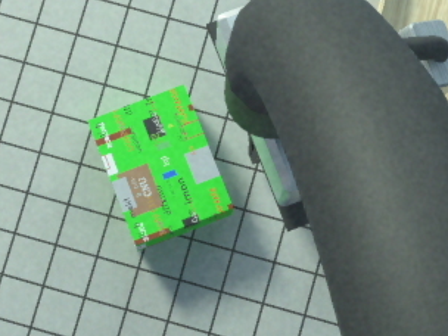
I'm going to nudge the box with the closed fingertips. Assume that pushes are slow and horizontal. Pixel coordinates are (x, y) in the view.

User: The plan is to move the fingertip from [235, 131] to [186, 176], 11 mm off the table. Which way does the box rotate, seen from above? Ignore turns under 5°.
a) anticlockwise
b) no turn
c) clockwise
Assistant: c
